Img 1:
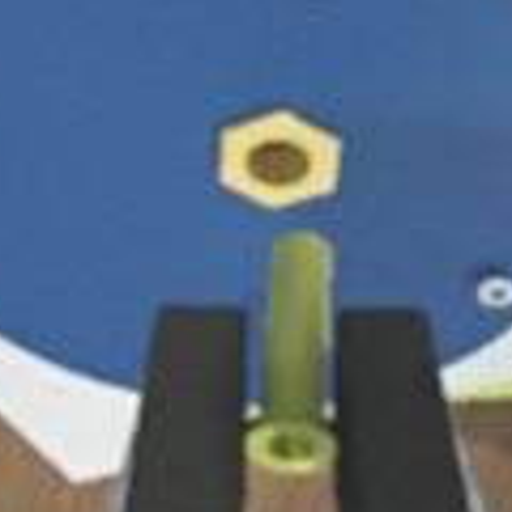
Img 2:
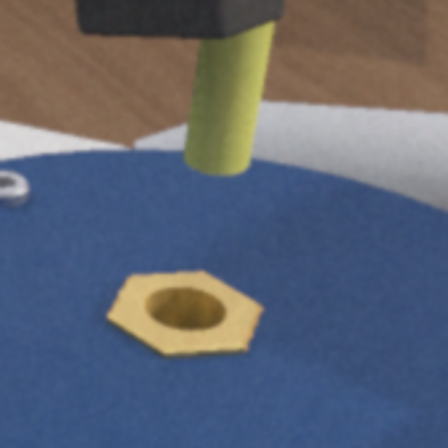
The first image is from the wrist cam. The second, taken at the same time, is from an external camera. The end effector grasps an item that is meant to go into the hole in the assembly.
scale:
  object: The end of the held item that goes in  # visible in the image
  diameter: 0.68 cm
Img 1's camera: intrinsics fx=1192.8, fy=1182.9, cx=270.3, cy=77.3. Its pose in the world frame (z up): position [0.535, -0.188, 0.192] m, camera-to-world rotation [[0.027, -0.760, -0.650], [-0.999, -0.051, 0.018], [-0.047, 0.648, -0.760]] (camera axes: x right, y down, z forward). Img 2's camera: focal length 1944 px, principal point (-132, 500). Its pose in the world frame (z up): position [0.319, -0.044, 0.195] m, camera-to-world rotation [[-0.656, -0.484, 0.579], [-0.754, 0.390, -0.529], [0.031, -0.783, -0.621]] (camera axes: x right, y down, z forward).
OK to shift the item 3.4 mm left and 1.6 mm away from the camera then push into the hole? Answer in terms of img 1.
Yes. It's already straight, so go ahead.
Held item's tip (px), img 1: (301, 251)
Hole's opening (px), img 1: (277, 163)
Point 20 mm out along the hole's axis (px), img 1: (270, 284)
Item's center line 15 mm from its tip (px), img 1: (295, 357)
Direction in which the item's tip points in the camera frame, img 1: [0.06, -0.66, 0.75]
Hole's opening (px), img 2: (185, 308)
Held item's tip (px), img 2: (215, 158)
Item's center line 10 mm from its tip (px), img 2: (230, 70)
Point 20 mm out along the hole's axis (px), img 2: (211, 140)
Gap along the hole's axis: 16.1 mm
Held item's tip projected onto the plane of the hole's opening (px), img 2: (194, 291)
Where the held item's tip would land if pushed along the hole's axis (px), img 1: (304, 156)

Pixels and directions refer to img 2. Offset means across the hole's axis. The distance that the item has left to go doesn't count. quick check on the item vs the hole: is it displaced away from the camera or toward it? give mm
away from the camera, 3.7 mm

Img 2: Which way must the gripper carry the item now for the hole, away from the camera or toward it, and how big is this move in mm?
Toward the camera, 3.7 mm.

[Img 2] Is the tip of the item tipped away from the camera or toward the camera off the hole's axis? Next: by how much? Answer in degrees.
1° away
